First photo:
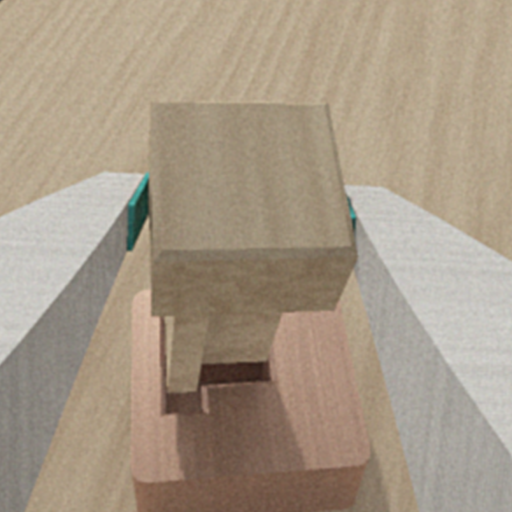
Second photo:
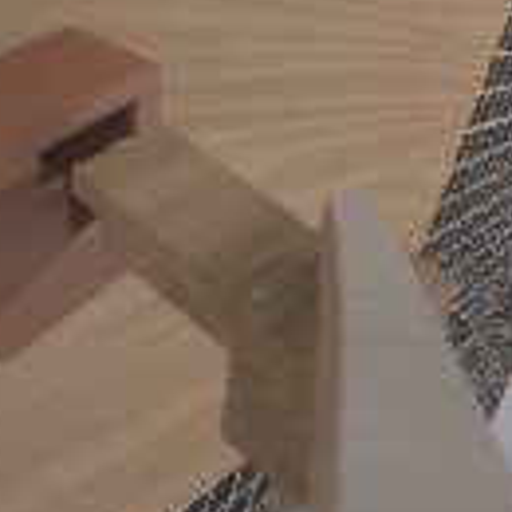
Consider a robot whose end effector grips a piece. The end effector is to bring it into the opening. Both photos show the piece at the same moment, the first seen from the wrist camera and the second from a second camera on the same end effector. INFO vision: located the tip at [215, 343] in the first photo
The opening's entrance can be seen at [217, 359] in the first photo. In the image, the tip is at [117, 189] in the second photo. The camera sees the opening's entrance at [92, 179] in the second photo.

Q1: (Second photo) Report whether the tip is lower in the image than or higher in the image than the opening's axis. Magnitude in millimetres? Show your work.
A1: Tip at [117, 189], opening at [92, 179]
Gap along the axis ≈ 5.2 mm
Pushed straight in, it lands at [93, 176]
Its miss has a component of 3.2 px toward the top of the picture
Scale that way ≈ 6.17 px/mm
Offset = 3.2 / 6.17 = 0.5 mm
Answer: Higher, 0.5 mm
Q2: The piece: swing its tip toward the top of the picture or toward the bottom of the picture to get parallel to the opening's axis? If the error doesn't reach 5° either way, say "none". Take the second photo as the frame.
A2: Down
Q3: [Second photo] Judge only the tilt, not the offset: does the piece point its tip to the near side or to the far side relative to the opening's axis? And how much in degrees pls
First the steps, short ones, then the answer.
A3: If it were straight, the piece would be seen about 56° from end-on
It's seen about 53° from end-on
Its rear end leans 56 - 53 = 3° to the near side, so its tip points to the far side
Answer: Far side, 3°
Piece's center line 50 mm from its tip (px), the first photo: [245, 191]
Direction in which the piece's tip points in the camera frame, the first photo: [-0.13, 0.61, 0.78]
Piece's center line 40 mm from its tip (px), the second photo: [300, 332]
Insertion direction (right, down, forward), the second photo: [-0.83, -0.38, 0.41]
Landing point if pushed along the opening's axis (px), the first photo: [215, 358]
